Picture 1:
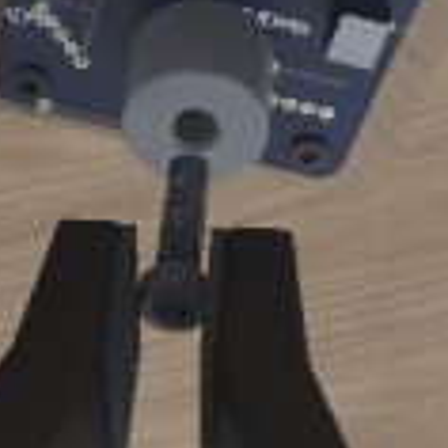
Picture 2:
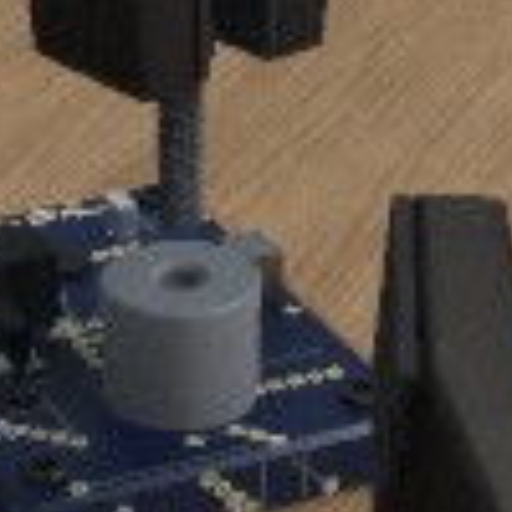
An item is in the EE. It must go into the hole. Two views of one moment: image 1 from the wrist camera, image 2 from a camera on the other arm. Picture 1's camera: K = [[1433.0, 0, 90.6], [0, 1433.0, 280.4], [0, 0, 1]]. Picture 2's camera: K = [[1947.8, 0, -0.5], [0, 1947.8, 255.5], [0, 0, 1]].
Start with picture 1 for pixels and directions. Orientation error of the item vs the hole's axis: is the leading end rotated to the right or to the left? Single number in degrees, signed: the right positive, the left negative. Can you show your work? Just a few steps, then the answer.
Leading end at [189, 167]
20 mm back along its center line: [175, 288]
If it were straight, that would be at [175, 288]
The difference has a component of 0.0 px to the right
At about 9.27 px/mm, that's 0.0 / 9.27 = 0.0 mm
Its back end leans asin(0.0 / 20) = 0° that way
Final answer: 0
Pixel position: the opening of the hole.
[194, 130]
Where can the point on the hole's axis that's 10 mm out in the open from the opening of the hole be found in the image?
[187, 184]
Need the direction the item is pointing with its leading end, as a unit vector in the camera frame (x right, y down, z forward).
[0.13, -0.71, 0.70]
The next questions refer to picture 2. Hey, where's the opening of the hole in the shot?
[179, 275]
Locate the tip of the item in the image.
[179, 220]
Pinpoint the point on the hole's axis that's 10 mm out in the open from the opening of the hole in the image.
[179, 194]
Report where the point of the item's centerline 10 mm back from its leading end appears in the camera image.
[179, 137]
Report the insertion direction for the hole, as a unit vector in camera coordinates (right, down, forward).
[0.04, 0.89, 0.46]
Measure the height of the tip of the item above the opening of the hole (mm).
6.9 mm
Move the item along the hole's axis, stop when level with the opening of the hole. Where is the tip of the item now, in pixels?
[179, 275]
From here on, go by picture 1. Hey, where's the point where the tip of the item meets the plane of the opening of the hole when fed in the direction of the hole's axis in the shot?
[194, 130]
